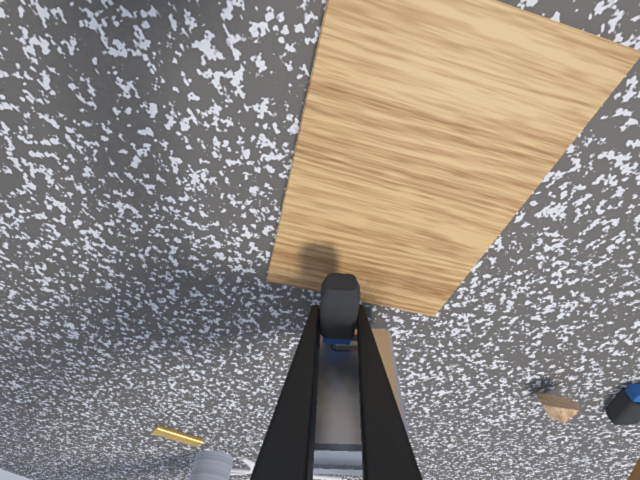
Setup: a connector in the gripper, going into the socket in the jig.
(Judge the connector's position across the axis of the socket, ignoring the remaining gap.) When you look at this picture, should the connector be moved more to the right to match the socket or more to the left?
right

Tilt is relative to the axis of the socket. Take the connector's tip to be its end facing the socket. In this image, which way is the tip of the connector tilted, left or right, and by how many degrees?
Left, 5 degrees

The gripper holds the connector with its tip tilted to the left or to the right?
The tip is tilted to the left.

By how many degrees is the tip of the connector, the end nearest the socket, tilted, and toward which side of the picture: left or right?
5° to the left

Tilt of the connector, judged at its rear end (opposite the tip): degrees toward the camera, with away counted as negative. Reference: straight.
6°

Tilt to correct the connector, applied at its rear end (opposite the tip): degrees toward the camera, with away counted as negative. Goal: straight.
-6°

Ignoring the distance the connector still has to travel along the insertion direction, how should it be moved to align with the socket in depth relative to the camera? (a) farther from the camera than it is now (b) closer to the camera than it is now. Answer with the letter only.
b
